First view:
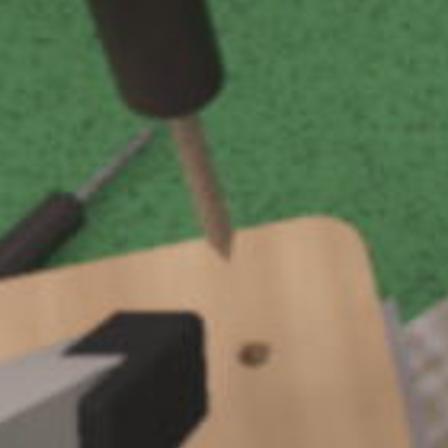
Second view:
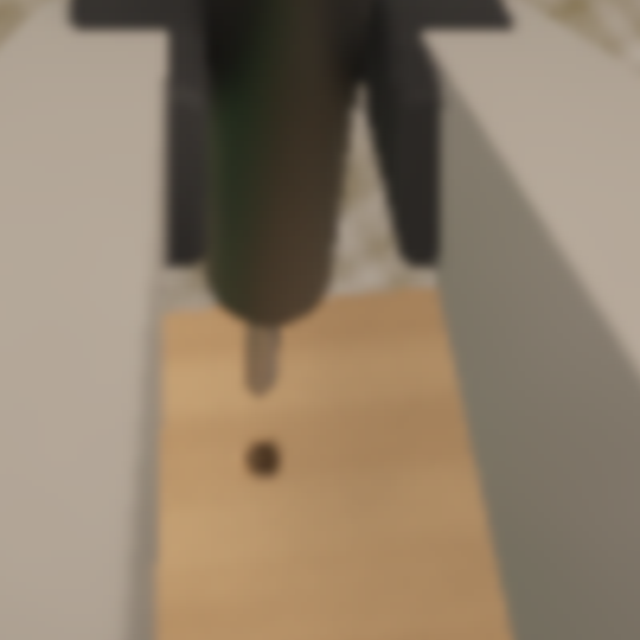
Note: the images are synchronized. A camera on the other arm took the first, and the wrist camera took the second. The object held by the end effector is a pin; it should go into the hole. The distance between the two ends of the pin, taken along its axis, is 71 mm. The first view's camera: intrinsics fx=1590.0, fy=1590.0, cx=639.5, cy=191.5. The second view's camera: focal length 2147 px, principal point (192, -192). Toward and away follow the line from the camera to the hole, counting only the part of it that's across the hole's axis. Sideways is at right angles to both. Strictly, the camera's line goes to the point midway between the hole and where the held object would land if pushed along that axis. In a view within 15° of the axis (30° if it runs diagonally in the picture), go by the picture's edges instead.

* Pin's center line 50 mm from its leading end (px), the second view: (281, 91)
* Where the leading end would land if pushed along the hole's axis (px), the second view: (261, 457)
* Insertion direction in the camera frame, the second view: [0.04, 0.56, 0.83]
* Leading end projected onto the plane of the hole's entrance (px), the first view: (254, 350)
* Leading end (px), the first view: (227, 260)
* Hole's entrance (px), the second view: (262, 457)
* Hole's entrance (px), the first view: (254, 351)
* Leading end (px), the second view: (258, 396)
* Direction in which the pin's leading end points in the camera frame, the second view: [0.00, 0.56, 0.83]
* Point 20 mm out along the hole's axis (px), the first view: (217, 225)
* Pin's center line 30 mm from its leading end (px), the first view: (158, 37)
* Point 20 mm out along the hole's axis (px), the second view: (258, 371)
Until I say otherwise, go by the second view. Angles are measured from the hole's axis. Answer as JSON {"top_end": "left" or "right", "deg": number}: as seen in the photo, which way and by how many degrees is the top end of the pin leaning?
{"top_end": "right", "deg": 2}
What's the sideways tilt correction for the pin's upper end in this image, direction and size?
Left, 2°
